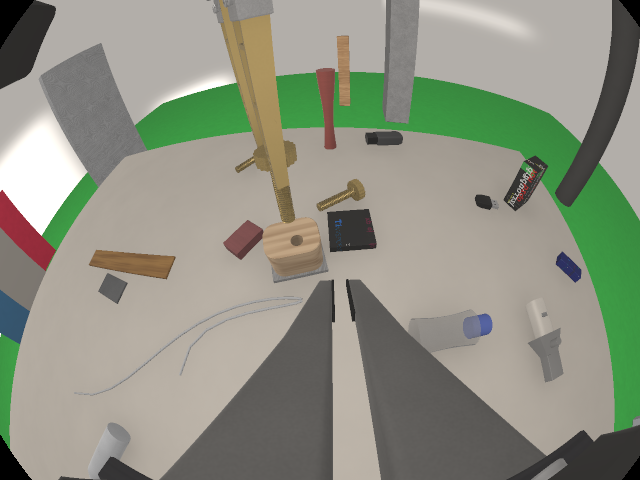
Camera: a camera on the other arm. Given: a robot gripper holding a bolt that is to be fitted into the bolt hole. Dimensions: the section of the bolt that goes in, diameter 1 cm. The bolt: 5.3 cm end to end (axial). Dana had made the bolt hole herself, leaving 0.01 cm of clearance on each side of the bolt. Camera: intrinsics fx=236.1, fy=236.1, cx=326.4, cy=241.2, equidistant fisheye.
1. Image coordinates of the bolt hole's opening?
(296, 240)

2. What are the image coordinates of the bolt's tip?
(288, 219)

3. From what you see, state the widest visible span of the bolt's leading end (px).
14 px

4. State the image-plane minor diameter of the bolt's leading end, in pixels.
9 px

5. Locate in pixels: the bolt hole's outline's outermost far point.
(295, 235)

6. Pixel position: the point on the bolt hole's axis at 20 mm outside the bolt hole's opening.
(292, 225)

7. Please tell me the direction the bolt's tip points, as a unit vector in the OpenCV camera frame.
[0.05, 0.68, 0.73]

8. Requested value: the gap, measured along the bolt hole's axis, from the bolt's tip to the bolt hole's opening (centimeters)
2.91 cm

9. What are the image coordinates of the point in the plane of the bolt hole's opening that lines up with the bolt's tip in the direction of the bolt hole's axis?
(294, 241)

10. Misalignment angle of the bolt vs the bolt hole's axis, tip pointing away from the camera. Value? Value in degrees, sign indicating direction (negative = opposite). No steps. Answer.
-11

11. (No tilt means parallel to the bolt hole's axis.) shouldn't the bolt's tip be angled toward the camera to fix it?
no

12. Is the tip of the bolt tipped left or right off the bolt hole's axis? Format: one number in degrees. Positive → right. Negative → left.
-3

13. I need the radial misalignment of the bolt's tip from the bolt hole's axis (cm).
0.16 cm
